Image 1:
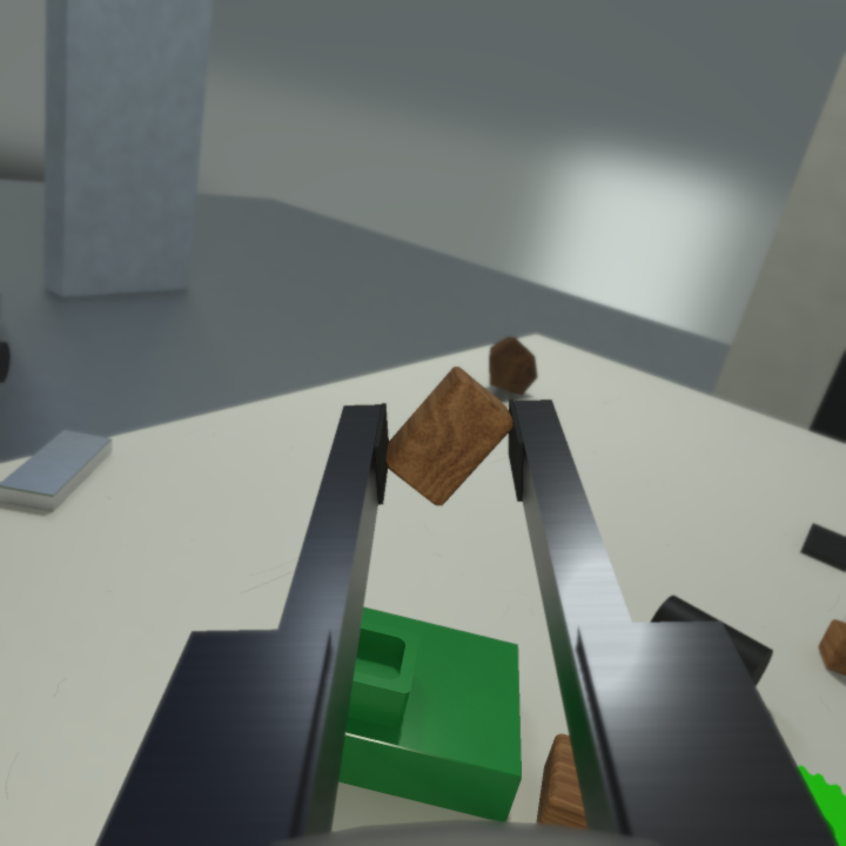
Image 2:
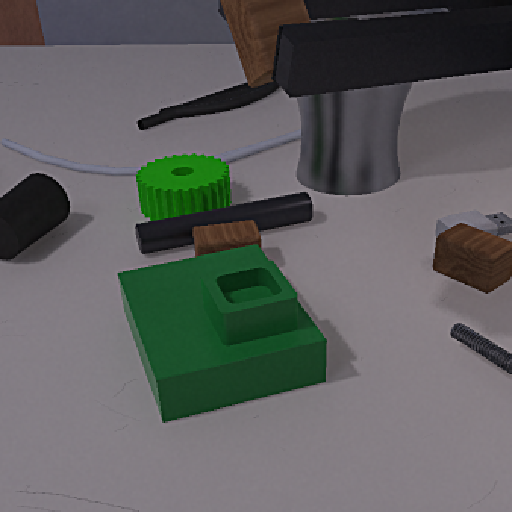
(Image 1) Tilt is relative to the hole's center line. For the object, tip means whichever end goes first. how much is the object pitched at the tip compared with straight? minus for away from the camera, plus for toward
+10°

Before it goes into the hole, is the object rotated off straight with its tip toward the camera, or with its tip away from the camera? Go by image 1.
It's rotated with its tip toward the camera.

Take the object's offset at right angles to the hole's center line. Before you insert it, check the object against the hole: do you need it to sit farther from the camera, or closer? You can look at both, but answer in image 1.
Farther

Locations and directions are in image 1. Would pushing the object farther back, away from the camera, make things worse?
No

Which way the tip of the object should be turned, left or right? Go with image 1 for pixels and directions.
It should be turned to the right.
